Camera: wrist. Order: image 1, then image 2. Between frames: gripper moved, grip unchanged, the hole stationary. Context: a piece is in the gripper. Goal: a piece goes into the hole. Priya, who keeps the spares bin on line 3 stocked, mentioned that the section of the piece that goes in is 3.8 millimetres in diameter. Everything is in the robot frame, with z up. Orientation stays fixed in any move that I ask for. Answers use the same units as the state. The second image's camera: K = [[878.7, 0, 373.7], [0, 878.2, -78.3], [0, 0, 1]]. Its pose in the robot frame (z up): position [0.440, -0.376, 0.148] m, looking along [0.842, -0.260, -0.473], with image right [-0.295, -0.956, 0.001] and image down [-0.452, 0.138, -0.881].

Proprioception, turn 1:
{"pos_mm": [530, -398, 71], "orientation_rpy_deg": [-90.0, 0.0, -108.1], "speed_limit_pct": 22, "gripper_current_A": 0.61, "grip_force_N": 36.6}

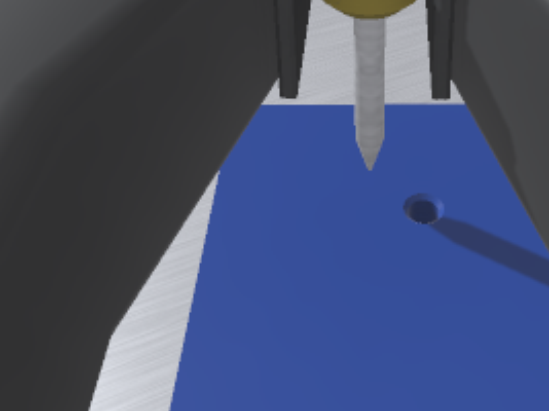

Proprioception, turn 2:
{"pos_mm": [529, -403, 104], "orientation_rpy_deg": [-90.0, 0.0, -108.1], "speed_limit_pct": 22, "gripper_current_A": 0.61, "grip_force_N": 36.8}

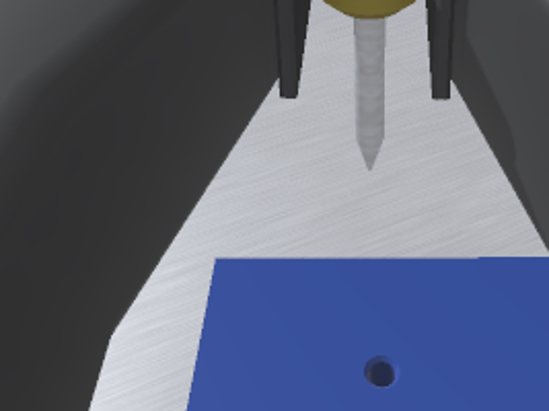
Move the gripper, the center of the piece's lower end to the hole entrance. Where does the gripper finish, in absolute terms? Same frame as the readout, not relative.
[525, -404, 67]
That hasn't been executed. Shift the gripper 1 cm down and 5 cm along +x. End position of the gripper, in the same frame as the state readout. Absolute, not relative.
[579, -403, 94]
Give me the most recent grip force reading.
36.8 N
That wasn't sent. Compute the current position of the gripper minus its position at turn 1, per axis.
[-1, -5, 33]
